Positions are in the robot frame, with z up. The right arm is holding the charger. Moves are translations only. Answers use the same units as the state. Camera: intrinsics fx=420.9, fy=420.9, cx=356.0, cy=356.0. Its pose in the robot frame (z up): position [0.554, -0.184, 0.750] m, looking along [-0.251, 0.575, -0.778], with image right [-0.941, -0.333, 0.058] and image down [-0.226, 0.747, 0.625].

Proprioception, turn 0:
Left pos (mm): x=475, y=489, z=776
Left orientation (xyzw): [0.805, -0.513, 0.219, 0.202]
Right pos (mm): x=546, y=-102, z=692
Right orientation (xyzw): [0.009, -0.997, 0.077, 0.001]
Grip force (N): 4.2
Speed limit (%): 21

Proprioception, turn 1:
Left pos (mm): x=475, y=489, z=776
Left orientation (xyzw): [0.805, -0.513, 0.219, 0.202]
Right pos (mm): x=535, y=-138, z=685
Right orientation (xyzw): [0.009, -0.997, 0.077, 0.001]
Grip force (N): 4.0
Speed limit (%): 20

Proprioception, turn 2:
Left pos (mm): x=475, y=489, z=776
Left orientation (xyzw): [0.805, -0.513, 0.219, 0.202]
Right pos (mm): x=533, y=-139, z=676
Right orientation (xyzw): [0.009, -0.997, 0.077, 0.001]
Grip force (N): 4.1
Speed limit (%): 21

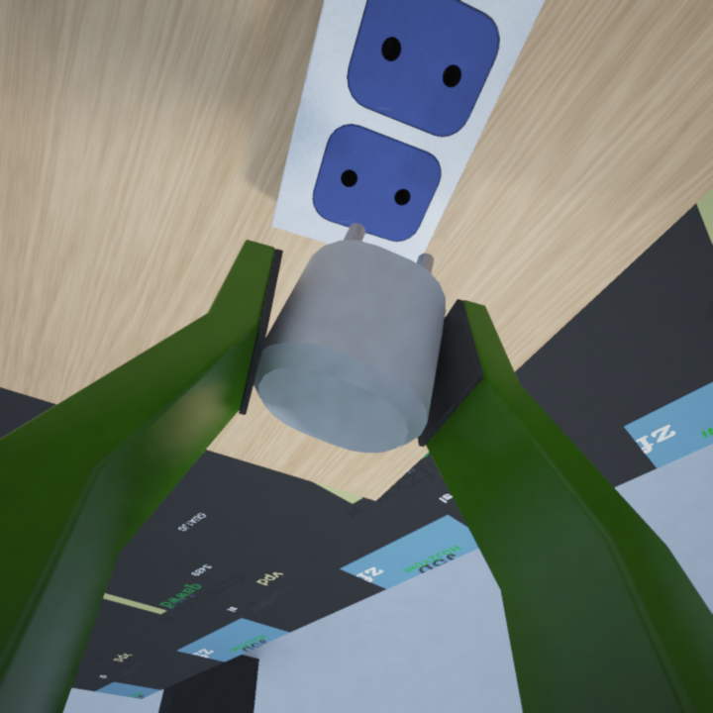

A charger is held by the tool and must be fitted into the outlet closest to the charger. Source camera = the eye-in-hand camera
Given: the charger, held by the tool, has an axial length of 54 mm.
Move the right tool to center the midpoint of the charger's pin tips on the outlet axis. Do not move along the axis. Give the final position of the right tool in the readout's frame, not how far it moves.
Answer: x=534, y=-140, z=676
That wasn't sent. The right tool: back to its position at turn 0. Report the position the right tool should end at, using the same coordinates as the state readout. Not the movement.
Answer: x=546, y=-102, z=692
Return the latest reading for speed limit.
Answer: 21%
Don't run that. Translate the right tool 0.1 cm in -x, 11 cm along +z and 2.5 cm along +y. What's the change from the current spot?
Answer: x=-1, y=25, z=110
